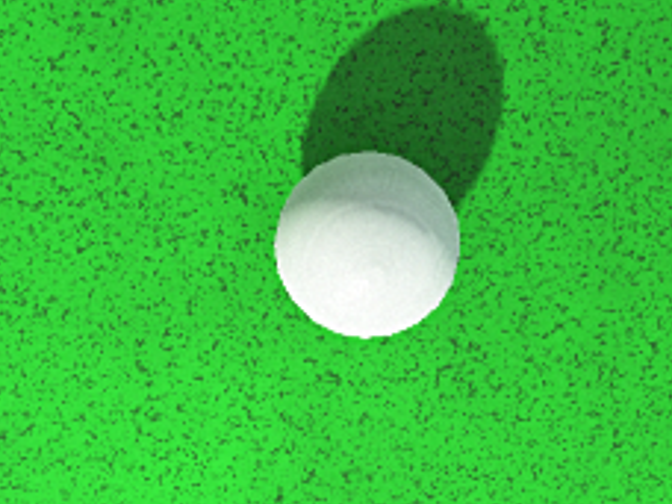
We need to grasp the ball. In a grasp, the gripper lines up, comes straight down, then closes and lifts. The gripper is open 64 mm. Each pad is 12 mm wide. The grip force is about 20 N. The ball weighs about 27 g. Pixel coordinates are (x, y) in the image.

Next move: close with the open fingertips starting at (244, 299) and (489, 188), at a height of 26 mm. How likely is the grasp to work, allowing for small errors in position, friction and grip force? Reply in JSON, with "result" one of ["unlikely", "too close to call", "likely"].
{"result": "likely"}
